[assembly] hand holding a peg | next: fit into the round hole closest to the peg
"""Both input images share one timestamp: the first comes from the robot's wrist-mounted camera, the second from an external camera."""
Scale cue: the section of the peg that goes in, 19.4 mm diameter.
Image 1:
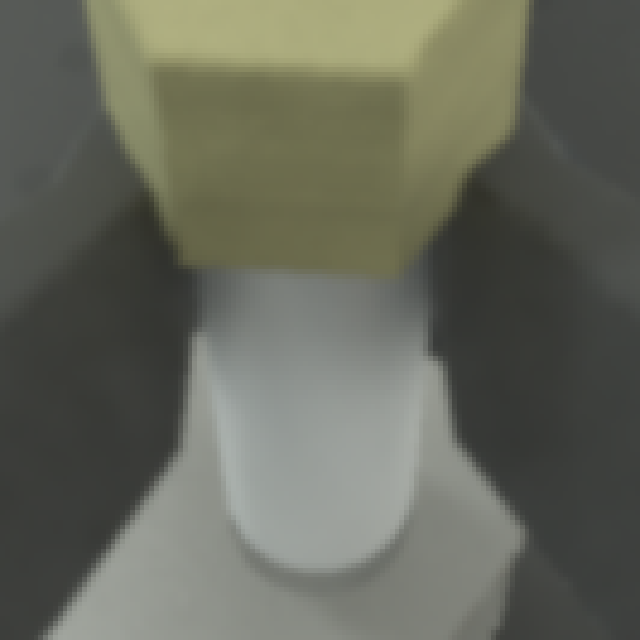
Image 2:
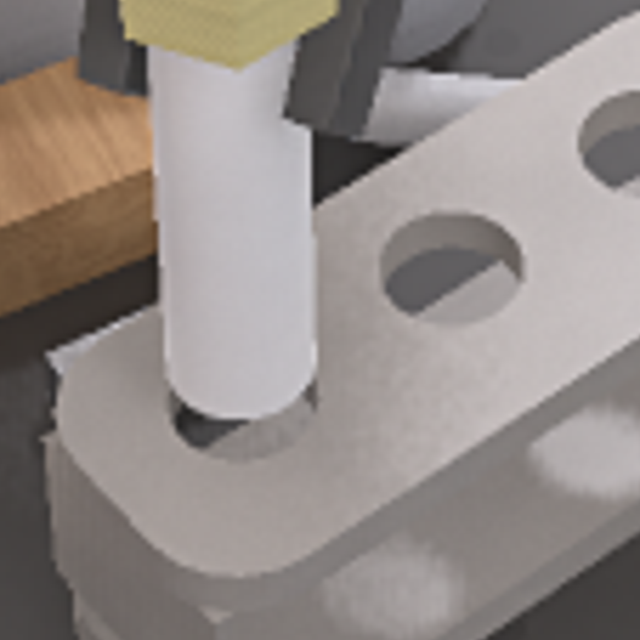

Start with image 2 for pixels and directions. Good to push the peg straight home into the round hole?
Yes. It's lined up and straight, so guide it straight in.
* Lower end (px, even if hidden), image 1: (320, 489)
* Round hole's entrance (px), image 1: (320, 512)
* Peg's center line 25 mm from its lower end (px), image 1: (317, 396)
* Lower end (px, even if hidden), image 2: (241, 365)
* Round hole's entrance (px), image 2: (243, 399)
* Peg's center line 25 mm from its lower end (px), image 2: (236, 242)
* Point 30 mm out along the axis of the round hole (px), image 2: (235, 253)
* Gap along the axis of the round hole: 7 mm
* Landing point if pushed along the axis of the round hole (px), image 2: (243, 399)
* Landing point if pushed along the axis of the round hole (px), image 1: (320, 512)
